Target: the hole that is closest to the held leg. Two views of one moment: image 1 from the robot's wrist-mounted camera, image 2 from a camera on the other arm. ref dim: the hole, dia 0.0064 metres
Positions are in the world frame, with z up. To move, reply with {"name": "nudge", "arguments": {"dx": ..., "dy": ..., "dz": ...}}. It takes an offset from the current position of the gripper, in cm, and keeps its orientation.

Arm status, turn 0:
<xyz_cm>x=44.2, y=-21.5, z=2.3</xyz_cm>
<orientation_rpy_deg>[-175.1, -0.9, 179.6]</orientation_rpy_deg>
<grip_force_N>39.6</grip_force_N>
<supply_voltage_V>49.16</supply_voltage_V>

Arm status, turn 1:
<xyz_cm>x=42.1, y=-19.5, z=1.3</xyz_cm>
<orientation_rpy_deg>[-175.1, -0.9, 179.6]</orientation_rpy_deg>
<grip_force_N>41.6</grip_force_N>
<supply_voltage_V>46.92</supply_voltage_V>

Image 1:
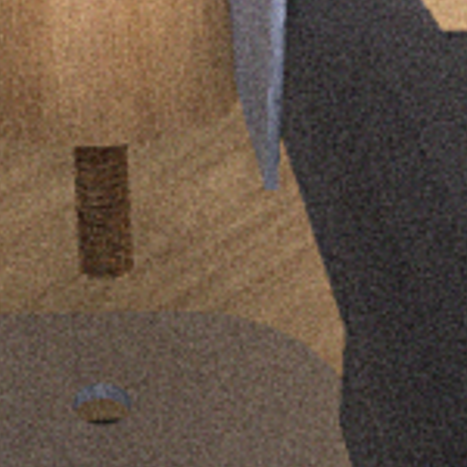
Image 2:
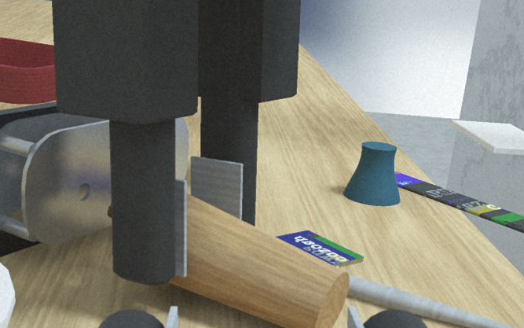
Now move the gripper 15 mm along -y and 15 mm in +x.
{"name": "nudge", "arguments": {"dx": 1.5, "dy": -1.5, "dz": 0.0}}
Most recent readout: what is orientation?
[-175.1, -0.9, 179.6]
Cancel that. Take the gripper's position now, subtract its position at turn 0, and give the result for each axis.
x=-2.1, y=2.0, z=-1.0
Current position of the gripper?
x=42.1, y=-19.5, z=1.3
